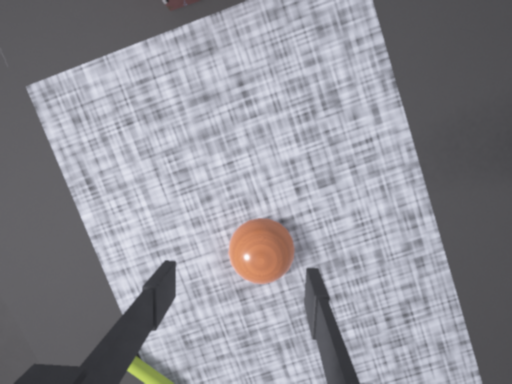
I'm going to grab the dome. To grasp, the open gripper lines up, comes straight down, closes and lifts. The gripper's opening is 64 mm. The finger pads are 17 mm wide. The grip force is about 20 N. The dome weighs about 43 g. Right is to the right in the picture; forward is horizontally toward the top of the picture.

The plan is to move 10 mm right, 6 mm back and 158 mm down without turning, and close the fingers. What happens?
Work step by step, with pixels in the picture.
Open fingertips: [230, 219] and [297, 223]
Their height above the table: 13 mm
Way in: clear.
The fingers overlap it by 10 mm from their tips.
They meet a corner or a slope.
That's too steep for friction to hold.
Answer: It slips out as the fingers close.
